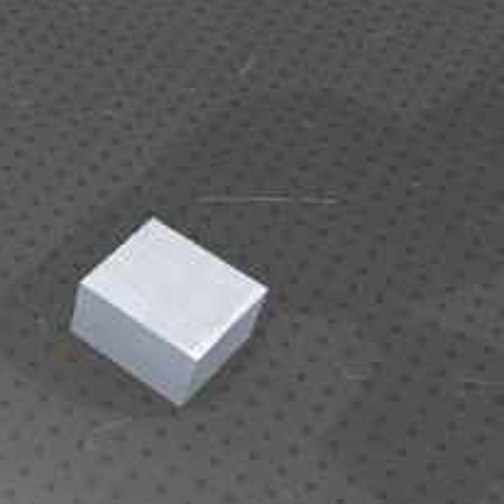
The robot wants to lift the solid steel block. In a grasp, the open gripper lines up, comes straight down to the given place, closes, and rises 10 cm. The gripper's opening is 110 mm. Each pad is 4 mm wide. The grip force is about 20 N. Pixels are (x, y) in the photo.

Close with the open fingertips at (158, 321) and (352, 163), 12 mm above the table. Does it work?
No.
